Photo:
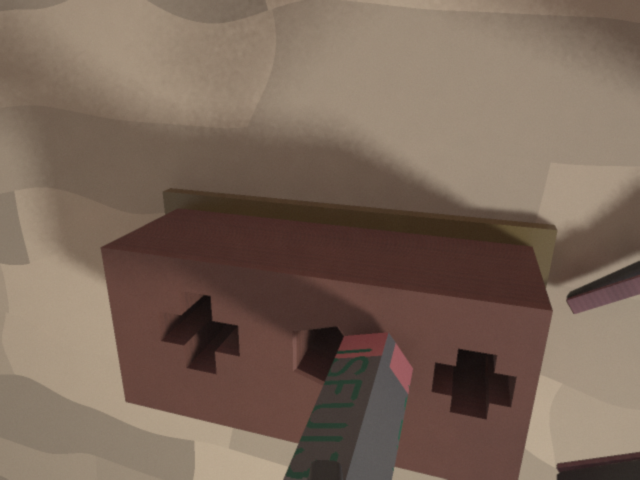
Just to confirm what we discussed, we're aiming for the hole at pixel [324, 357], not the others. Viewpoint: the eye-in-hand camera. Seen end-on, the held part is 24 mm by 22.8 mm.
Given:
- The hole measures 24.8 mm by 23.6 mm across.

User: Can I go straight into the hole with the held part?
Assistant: Not yet. Tilt the held part's tail end 3 degrees nearer to the camera, pivoting on its tip. Shift the held part 16 mm to the left and 10 mm further from the camera. Then push it straight in.
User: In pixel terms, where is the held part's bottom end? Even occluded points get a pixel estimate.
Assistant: (373, 360)
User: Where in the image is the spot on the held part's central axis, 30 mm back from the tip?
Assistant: (352, 428)
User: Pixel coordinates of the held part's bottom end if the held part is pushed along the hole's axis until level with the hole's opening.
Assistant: (376, 354)
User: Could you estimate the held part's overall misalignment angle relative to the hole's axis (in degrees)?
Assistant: 3 degrees
